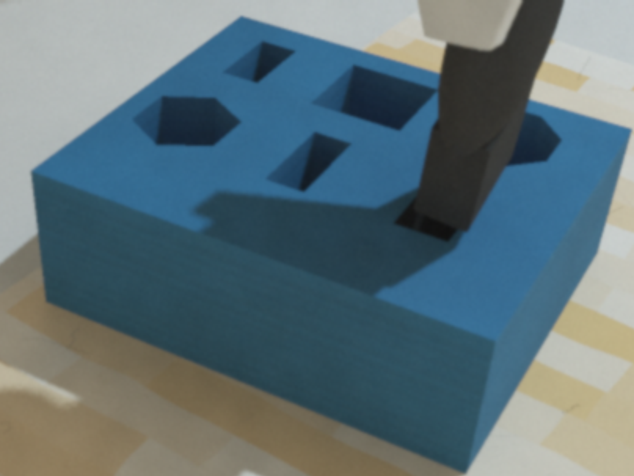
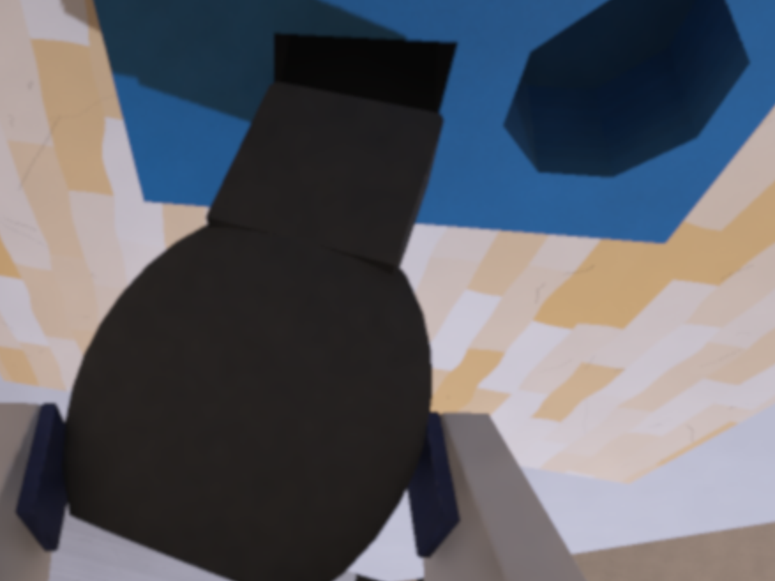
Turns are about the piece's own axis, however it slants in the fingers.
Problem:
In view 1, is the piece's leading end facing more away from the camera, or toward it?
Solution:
Away

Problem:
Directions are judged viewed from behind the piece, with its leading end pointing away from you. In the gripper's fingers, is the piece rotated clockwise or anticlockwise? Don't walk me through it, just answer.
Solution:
Anticlockwise
